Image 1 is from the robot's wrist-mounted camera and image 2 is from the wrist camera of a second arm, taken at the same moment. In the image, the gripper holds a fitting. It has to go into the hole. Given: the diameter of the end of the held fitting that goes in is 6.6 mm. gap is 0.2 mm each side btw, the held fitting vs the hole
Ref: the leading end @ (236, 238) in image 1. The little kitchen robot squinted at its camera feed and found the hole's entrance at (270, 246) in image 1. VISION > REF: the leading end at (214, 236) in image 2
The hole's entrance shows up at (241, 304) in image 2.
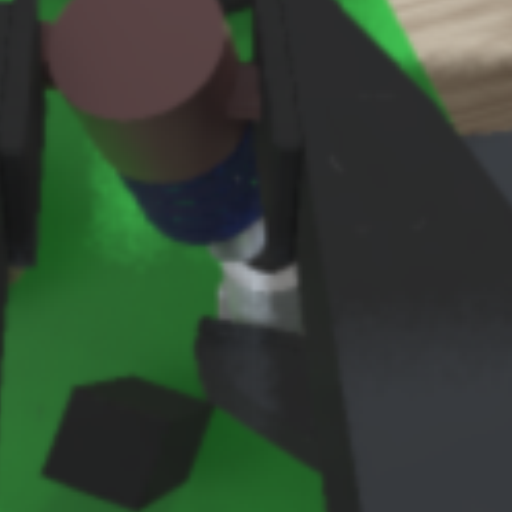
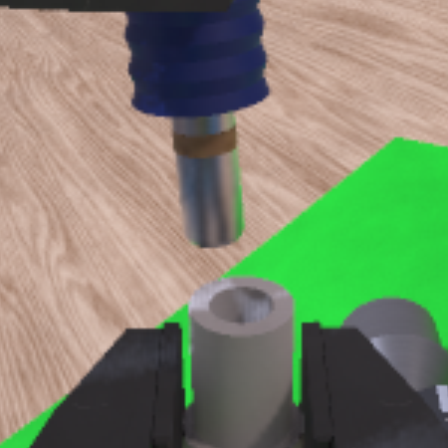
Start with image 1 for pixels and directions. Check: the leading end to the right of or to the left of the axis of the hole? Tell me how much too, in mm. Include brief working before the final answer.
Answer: Leading end at (236, 238), hole at (270, 246)
Gap along the axis ≈ 7.0 mm
Pushed straight in, it lands at (241, 264)
Its miss has a component of 31.2 px to the left
Scale that way ≈ 9.0 px/mm
Offset = 31.2 / 9.0 = 3.5 mm
So: 3.5 mm left

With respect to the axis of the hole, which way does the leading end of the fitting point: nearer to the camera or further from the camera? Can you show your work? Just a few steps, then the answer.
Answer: Leading end at (236, 238)
30 mm back along its center line: (173, 115)
If it were straight, that would be at (213, 99)
The difference has a component of 8.9 px nearer to the camera
At about 9.38 px/mm, that's 8.9 / 9.38 = 0.9 mm
Its tail end leans asin(0.9 / 30) = 2° that way, so its leading end points further from the camera
So: further

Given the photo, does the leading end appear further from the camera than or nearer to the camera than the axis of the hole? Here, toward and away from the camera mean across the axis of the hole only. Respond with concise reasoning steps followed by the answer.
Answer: Image 1: leading end at (236, 238), hole at (270, 246)
Image 2: leading end at (214, 236), hole at (241, 304)
Let g be the gap along the axis, d the offset away from image 1's camera, and s the offset to the right in image 1
s ≈ -3.5 mm
In image 1 it looks 1.3 mm out along the axis: 0.42 g + 0.91 d + 0.02 s = 1.3
In image 2 it looks 7.3 mm out along the axis: 0.82 g + 0.2 d - 0.53 s = 7.3
Solving: g = 7.1 mm, d = -1.8 mm
So: nearer

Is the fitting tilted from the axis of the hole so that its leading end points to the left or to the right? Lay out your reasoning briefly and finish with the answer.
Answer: Leading end at (236, 238)
30 mm back along its center line: (173, 115)
If it were straight, that would be at (213, 99)
The difference has a component of 42.2 px to the left
At about 11.22 px/mm, that's 42.2 / 11.22 = 3.8 mm
Its tail end leans asin(3.8 / 30) = 7° that way, so its leading end points to the right
So: right
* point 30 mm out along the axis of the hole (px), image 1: (254, 116)
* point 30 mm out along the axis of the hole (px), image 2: (239, 41)
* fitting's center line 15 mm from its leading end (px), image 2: (201, 102)
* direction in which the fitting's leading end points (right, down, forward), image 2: [0.08, 0.96, 0.25]
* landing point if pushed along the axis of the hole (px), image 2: (215, 291)

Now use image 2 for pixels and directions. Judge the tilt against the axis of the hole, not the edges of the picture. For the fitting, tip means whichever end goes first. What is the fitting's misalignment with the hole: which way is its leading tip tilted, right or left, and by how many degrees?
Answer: Right, 4 degrees

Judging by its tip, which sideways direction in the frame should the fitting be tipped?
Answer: Left

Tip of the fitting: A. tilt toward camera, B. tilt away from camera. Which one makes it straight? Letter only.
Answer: B

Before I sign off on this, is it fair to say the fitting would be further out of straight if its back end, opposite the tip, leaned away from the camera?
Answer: Yes
